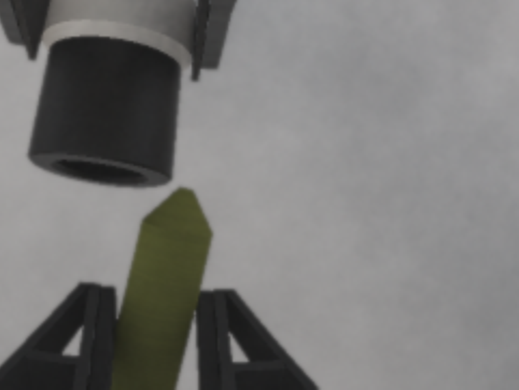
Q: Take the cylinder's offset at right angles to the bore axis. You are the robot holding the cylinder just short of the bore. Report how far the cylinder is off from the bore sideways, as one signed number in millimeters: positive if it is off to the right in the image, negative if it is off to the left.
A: +12.6 mm

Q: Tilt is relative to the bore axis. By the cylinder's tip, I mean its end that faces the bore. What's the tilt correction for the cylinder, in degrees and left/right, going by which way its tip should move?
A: 7° left

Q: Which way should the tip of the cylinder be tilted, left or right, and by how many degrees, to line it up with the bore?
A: Left, 7 degrees

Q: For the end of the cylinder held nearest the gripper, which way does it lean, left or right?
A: left

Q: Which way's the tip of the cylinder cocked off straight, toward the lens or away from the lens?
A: Toward

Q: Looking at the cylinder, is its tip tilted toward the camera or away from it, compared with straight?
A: toward

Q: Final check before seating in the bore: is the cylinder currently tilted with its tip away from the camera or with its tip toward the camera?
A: It is tilted with its tip 17° toward the camera.
